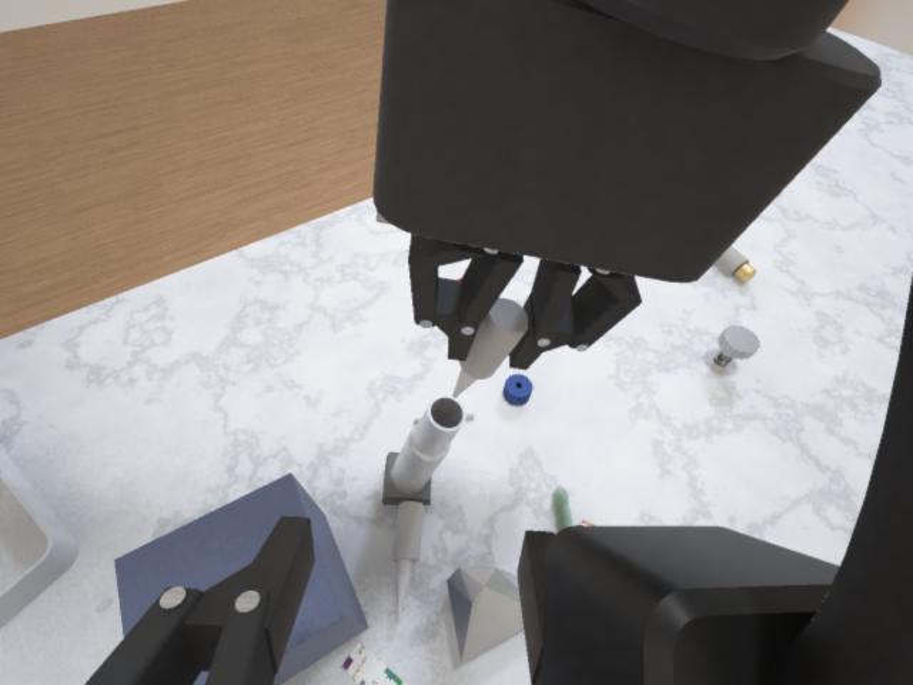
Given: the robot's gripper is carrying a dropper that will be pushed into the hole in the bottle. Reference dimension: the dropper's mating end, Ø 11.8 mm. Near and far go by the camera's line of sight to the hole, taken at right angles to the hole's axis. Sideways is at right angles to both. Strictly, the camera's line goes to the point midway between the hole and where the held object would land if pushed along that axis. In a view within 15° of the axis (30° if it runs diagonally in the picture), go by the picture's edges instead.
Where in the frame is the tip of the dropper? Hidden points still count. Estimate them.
[454, 395]
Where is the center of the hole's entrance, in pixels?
[446, 412]
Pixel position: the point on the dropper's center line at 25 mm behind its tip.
[471, 370]
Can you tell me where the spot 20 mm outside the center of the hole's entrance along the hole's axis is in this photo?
[457, 394]
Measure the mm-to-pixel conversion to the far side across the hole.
1.7
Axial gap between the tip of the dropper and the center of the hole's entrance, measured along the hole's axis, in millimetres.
14.1 mm
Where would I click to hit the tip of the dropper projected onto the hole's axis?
[454, 399]
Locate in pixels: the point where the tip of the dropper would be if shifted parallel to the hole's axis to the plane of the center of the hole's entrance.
[447, 408]
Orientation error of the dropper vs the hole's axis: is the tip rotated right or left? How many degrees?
2° left
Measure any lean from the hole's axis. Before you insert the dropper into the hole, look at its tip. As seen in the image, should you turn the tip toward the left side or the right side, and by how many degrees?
The right side, 2 degrees
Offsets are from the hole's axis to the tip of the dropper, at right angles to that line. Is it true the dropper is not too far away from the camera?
No
